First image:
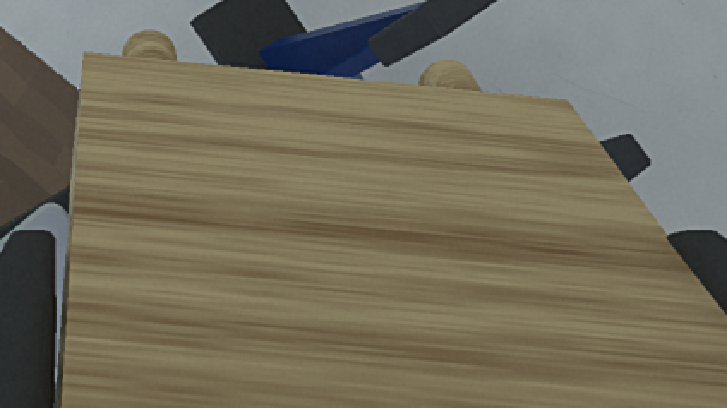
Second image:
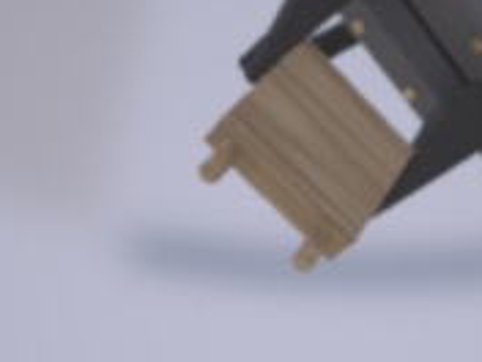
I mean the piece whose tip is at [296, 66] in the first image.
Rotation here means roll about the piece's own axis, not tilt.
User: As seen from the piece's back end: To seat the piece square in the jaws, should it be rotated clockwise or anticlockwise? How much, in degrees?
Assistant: 5° anticlockwise
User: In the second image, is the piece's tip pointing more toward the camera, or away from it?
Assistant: toward
